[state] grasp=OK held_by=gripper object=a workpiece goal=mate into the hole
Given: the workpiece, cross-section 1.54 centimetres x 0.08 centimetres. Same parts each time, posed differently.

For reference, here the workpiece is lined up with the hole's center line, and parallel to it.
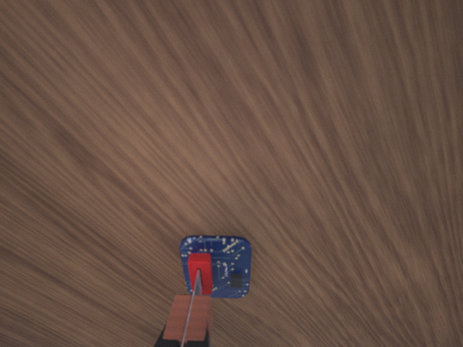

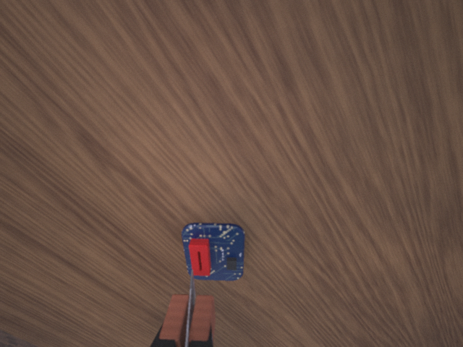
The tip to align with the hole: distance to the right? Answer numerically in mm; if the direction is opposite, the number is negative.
+0.9
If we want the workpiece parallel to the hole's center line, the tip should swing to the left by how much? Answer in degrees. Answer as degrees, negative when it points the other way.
-8
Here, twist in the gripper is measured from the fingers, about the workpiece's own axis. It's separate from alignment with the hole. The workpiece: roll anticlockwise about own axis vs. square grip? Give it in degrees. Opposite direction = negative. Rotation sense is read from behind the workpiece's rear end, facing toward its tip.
+1
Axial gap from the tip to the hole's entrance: 12.6 mm

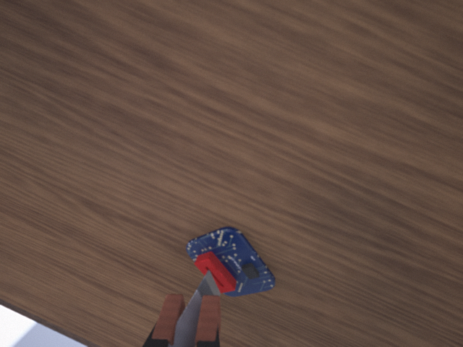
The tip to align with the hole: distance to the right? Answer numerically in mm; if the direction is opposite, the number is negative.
-0.6
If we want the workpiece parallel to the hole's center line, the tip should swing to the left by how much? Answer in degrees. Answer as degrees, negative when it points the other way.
+12
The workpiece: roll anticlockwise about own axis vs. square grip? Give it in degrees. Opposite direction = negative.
+21
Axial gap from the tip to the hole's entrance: 4.8 mm

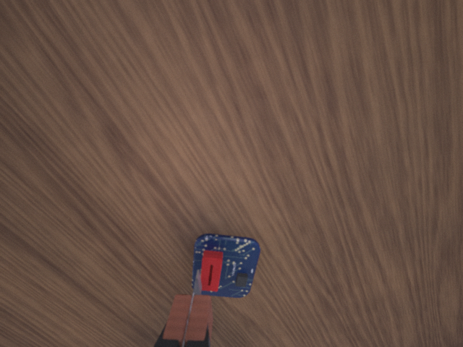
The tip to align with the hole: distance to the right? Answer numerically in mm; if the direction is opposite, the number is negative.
+5.1
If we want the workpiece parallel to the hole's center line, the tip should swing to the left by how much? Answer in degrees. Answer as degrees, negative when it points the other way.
+1
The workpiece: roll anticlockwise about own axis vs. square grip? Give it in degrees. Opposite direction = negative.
0
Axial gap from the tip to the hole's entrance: 5.8 mm

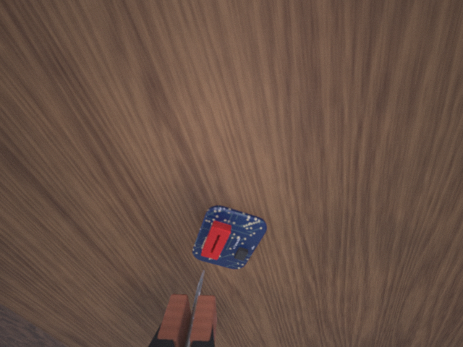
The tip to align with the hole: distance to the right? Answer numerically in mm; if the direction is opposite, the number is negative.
+4.1
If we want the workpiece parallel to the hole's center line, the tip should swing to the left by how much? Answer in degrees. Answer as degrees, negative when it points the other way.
+1
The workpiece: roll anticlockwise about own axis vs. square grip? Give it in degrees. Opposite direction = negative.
-17
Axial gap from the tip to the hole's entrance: 16.3 mm
